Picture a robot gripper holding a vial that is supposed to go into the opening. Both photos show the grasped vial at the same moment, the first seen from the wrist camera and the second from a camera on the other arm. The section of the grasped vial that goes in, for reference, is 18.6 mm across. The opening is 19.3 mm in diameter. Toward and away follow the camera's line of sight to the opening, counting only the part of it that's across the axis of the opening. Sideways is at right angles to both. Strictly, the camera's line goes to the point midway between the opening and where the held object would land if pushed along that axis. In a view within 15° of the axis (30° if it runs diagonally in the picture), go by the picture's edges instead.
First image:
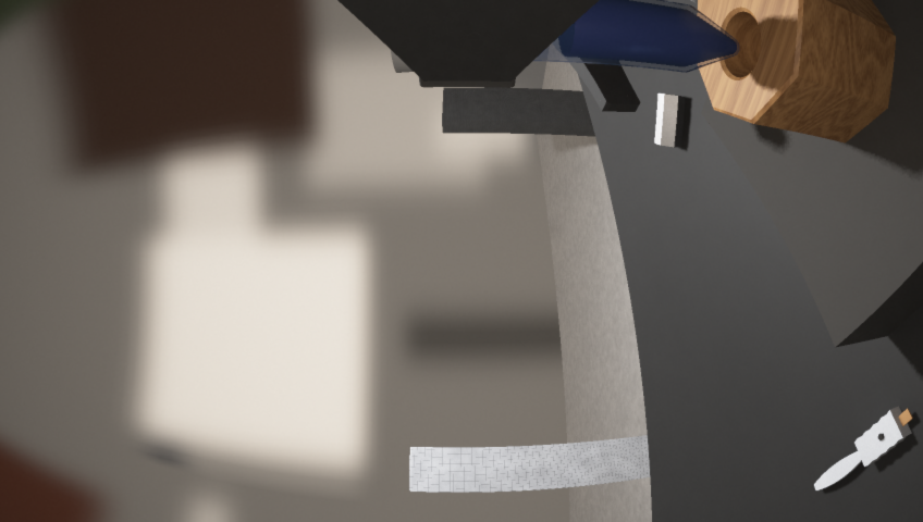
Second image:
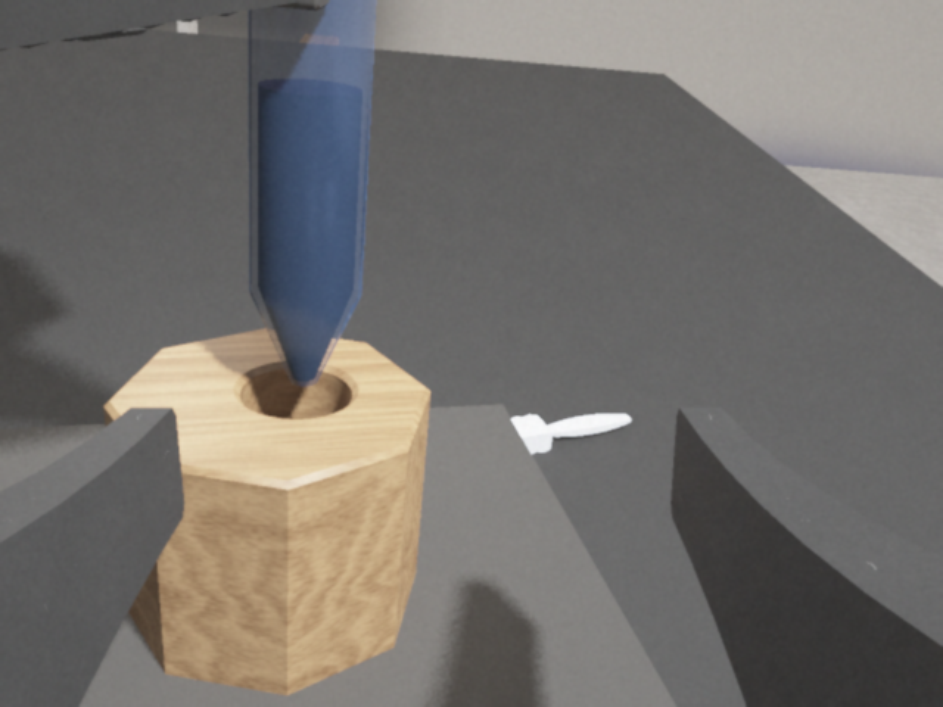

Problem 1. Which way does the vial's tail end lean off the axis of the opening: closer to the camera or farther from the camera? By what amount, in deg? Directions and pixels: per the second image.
2 degrees farther
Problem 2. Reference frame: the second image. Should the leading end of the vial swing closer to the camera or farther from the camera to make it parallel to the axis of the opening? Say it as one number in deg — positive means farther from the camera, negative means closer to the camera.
+2
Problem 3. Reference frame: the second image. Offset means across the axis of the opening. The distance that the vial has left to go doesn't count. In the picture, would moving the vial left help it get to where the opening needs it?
Yes
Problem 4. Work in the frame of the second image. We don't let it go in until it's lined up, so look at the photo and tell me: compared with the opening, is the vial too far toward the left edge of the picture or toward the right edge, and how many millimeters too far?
Toward the right edge, 1 mm
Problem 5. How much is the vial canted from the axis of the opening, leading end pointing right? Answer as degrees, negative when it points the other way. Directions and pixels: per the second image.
-1
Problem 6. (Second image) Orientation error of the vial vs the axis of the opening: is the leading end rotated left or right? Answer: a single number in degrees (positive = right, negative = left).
-1
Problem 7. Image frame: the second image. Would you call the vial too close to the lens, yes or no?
No
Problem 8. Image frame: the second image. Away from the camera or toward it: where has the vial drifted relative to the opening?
Away from it
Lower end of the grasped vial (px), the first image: (734, 47)
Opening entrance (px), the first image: (738, 43)
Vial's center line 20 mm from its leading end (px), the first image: (675, 36)
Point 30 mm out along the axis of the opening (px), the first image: (643, 24)
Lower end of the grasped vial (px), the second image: (303, 380)
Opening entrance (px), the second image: (296, 388)
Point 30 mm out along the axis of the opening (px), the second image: (298, 223)
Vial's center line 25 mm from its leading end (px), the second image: (307, 243)
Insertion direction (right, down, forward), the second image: [-0.09, 0.89, 0.44]
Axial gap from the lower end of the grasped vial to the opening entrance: 1 mm
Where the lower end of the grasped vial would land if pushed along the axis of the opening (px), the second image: (303, 386)
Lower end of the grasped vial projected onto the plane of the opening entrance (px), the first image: (737, 48)
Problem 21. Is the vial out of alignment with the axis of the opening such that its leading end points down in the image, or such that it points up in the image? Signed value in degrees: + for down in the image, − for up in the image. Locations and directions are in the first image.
-1
